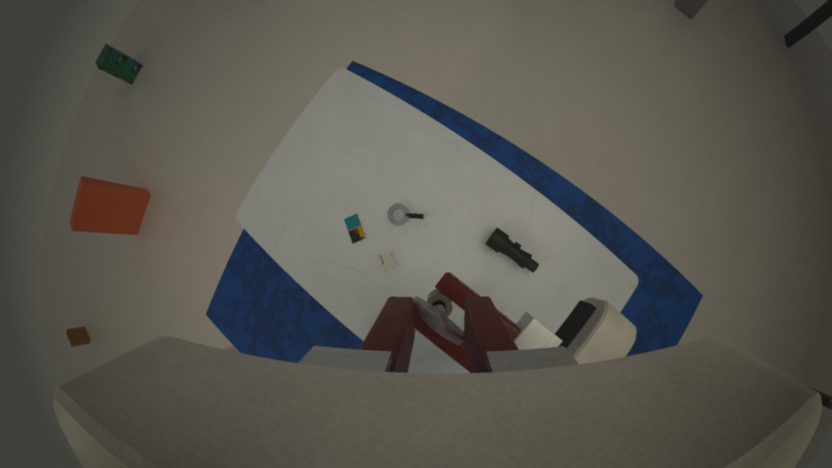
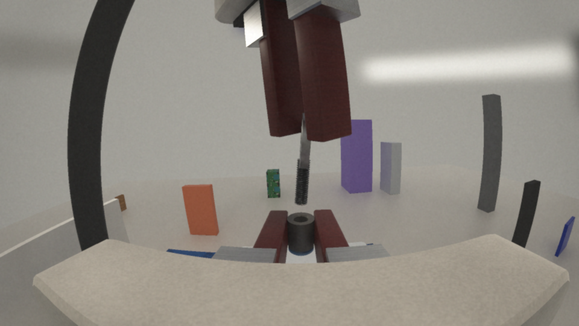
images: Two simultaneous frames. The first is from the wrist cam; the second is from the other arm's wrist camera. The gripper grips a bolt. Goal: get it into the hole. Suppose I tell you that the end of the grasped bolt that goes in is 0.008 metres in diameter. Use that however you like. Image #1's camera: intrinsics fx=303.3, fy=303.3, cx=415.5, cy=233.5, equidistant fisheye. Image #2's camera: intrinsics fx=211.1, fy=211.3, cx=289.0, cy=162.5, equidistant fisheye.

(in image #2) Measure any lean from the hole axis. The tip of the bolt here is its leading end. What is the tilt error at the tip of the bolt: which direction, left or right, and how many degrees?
Left, 4.8°

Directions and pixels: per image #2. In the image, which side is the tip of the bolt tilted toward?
Left

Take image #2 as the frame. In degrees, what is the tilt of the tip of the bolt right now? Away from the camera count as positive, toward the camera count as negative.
-4.5°

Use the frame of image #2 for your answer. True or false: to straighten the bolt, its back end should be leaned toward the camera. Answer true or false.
true

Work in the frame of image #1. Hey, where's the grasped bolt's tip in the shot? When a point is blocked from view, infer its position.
(439, 311)

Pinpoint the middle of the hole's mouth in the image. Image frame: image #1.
(439, 307)

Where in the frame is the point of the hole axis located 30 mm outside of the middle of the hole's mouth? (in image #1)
(438, 319)

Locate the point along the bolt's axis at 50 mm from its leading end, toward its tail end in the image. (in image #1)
(437, 325)

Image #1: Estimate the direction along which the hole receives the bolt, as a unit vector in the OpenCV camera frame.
[0.08, 0.02, 1.00]

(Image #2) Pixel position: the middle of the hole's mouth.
(300, 218)

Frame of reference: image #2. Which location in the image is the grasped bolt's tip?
(300, 203)

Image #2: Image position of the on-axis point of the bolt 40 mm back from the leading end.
(305, 135)

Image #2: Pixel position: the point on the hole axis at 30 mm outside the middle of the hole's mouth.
(300, 170)

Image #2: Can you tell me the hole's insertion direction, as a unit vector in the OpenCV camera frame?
[0.03, 0.98, 0.22]

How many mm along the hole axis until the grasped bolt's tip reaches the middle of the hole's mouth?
10.1 mm

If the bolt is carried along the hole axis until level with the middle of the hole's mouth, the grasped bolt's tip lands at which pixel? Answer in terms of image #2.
(300, 218)

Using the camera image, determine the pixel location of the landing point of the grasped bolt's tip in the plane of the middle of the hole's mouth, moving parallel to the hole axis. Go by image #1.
(439, 307)
